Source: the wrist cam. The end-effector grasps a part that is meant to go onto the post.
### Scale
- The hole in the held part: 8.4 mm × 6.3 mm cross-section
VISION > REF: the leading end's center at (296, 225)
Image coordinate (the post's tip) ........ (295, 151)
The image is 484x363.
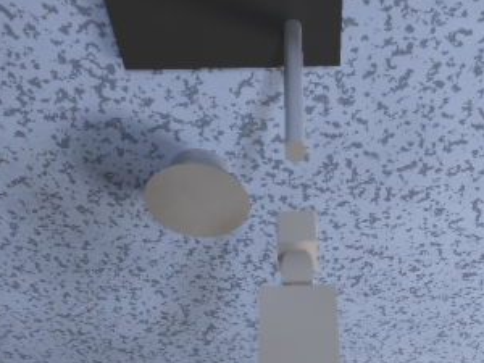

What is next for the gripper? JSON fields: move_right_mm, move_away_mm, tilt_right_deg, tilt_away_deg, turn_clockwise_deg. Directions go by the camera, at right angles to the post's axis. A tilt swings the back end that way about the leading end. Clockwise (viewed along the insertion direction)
{"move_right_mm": 0.0, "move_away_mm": 0.0, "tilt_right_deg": 0, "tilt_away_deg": 0, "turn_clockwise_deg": 0}
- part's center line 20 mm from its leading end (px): (298, 290)
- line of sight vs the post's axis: 43 degrees
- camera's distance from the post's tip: 17.8 cm
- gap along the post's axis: 27 mm
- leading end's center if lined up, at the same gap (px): (296, 225)
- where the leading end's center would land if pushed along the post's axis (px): (295, 151)
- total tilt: 0 degrees
